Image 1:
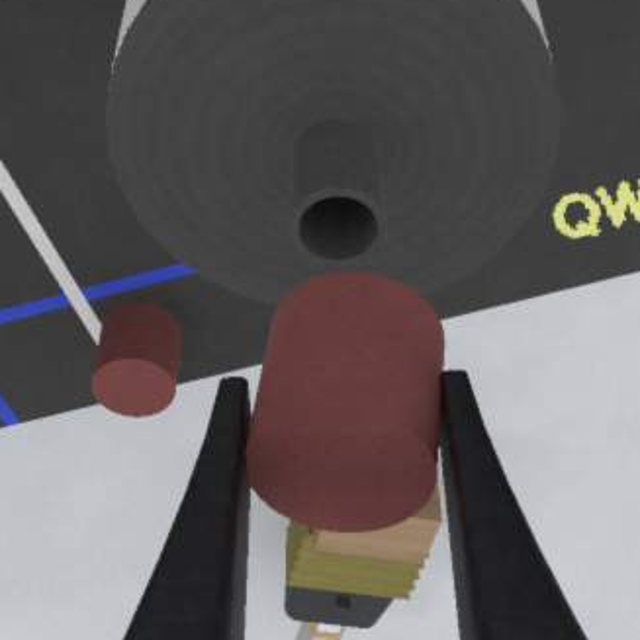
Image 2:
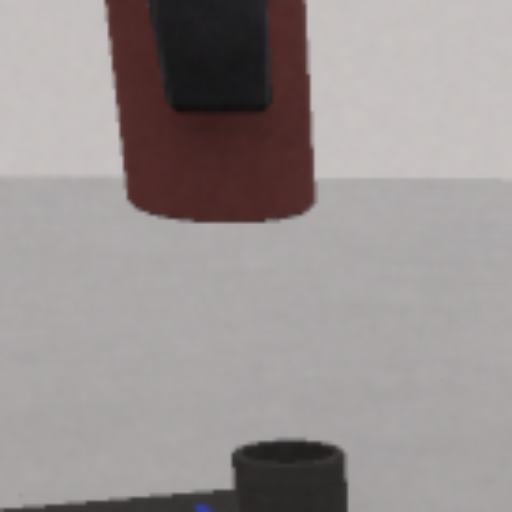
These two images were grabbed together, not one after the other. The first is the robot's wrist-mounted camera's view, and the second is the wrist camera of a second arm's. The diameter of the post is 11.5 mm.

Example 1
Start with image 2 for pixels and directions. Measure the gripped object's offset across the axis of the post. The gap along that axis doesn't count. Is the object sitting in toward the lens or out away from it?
out
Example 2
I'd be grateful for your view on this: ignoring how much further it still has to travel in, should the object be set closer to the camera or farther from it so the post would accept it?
closer
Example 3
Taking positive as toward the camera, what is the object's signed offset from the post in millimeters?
-2 mm
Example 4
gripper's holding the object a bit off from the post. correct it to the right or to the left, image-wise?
to the right
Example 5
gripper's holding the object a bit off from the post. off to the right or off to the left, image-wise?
to the left
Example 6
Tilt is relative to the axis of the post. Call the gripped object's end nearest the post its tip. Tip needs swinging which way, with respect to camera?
Toward the camera.
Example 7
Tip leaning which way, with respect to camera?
Away from the camera.
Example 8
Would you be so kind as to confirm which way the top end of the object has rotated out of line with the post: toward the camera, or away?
Toward
